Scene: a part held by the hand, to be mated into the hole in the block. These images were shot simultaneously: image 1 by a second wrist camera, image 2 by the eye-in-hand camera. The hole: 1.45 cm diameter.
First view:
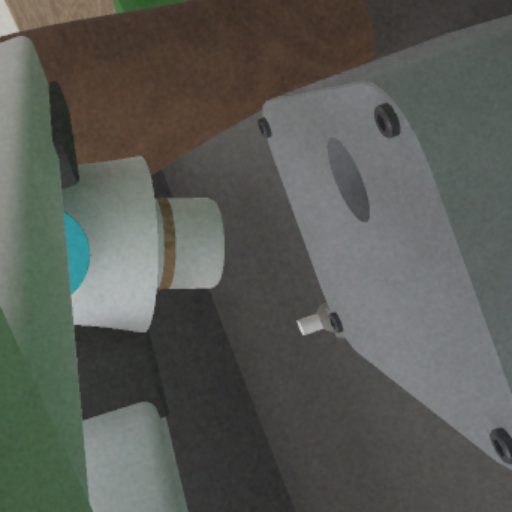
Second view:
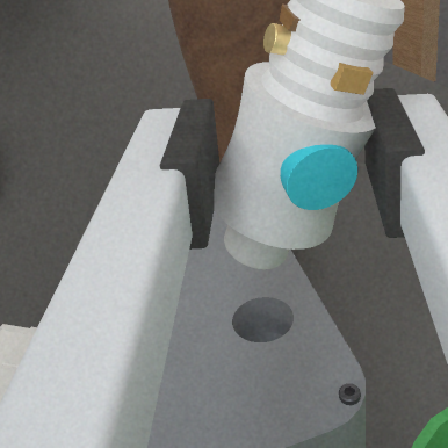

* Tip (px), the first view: (212, 242)
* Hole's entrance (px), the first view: (347, 179)
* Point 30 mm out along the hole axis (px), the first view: (169, 244)
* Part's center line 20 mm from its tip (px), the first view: (84, 244)
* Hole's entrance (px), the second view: (262, 318)
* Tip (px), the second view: (254, 247)
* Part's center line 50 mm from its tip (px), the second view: (335, 35)
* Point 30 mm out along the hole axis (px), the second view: (253, 212)
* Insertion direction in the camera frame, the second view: [0.05, 0.91, 0.42]
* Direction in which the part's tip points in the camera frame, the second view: [-0.32, 0.87, 0.39]
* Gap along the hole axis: 23.8 mm
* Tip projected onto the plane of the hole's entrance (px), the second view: (262, 331)
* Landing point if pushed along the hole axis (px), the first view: (358, 189)

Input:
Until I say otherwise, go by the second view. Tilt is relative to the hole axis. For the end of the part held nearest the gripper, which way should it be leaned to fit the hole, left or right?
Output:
left

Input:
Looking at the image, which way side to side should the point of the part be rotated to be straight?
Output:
Right

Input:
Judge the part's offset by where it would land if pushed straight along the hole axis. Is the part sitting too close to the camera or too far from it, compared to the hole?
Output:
Too close

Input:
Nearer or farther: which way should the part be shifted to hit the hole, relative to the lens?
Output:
Farther
